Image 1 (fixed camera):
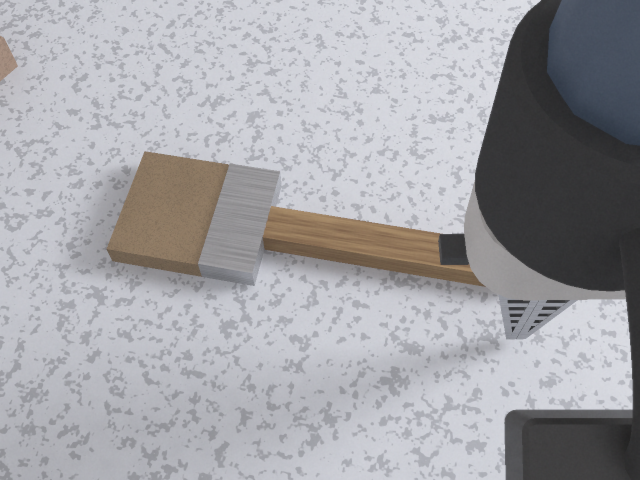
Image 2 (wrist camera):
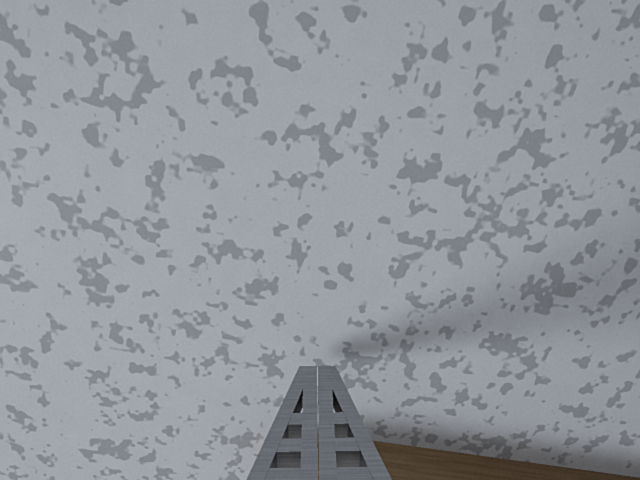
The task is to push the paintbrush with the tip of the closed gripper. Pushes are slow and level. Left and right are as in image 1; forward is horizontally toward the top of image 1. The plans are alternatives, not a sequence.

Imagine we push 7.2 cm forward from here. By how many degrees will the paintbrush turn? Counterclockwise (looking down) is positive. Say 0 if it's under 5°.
19

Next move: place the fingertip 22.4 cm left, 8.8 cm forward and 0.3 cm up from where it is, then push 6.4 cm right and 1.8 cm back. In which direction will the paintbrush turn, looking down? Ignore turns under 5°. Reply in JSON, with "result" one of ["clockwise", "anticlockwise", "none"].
{"result": "none"}

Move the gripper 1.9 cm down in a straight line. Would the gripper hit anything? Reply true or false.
true
